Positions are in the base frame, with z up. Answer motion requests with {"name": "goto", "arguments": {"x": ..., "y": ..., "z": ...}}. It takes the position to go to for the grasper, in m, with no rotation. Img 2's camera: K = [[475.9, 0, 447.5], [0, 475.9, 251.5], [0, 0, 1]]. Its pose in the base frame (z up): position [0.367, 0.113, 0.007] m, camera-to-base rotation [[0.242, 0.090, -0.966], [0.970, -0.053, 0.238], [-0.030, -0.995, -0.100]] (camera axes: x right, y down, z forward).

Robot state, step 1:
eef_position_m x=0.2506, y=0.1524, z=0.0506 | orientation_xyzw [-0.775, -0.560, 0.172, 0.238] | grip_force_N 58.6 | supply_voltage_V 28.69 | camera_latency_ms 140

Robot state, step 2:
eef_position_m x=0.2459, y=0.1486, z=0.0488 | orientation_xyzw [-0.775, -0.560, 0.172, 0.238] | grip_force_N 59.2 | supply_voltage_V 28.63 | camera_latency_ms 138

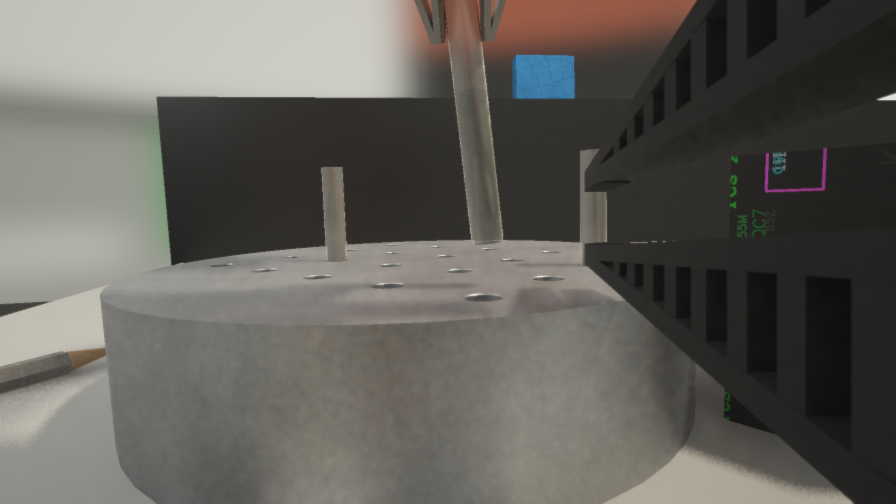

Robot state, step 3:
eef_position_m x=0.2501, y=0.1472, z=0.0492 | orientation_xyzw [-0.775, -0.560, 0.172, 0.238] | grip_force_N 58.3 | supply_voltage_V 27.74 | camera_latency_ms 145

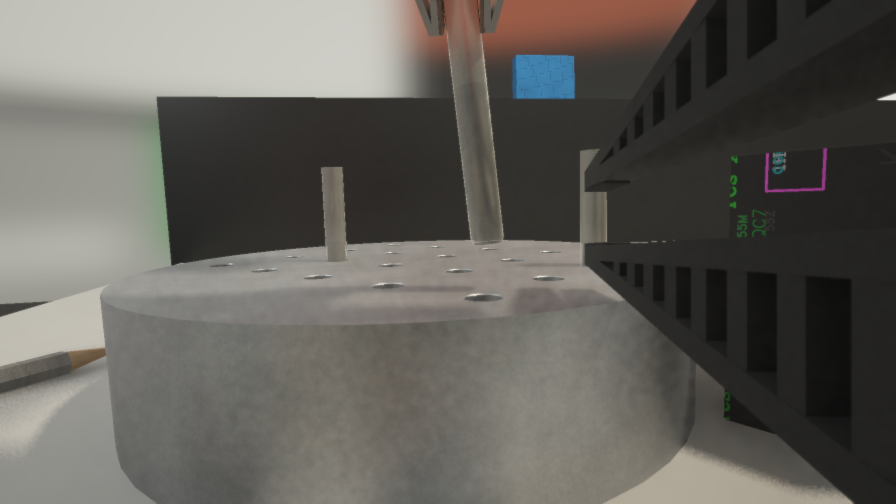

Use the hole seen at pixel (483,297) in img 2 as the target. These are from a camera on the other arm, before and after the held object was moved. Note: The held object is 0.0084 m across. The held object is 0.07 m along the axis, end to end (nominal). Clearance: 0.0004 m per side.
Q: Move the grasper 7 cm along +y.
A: {"name": "goto", "arguments": {"x": 0.2501, "y": 0.2172, "z": 0.0492}}
